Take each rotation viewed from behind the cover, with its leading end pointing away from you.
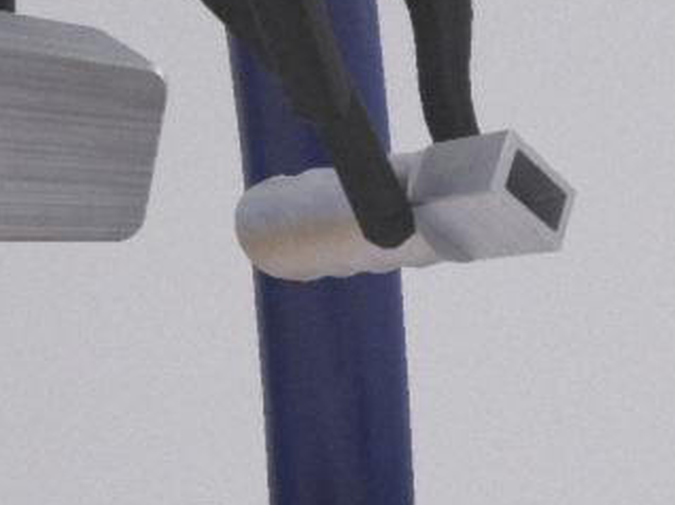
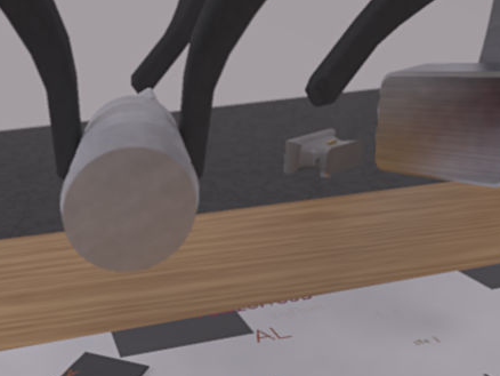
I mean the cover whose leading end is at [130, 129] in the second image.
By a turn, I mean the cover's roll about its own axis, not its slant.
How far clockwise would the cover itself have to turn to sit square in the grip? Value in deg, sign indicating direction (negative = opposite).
30
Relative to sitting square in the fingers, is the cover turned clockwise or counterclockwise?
counterclockwise
